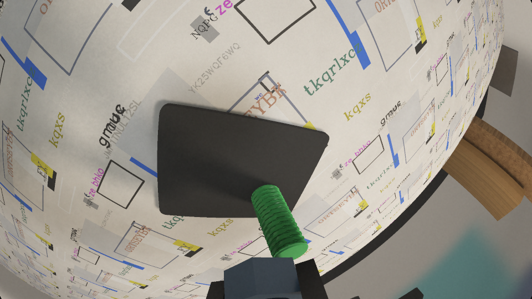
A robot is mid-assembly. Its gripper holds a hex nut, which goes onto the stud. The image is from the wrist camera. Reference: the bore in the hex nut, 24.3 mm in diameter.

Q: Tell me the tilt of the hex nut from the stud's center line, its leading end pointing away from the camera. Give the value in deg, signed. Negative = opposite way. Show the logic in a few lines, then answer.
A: If it were straight, the hex nut would be seen about 70° from end-on
It's seen about 67° from end-on
Its back end leans 70 - 67 = 3° nearer to the camera, so its leading end points further from the camera
Answer: 3

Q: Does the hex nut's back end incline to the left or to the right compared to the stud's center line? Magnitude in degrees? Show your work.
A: Leading end at (261, 271)
10 mm back along its center line: (264, 287)
If it were straight, that would be at (267, 286)
The difference has a component of 2.6 px to the left
At about 1.79 px/mm, that's 2.6 / 1.79 = 1.5 mm
Its back end leans asin(1.5 / 10) = 9° that way, so its leading end points to the right
Answer: Left, 9°

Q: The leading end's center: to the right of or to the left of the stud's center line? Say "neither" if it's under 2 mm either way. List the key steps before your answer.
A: Leading end at (261, 271), stud at (291, 254)
Gap along the axis ≈ 5.1 mm
Pushed straight on, it lands at (259, 264)
Its miss has a component of 33.7 px to the left
Scale that way ≈ 1.66 px/mm
Offset = 33.7 / 1.66 = 20.3 mm
Answer: Left
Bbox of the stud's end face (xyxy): [274, 245, 307, 263]
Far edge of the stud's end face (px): (292, 260)
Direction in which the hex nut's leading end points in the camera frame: [-0.15, -0.50, 0.86]
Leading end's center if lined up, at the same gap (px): (294, 261)
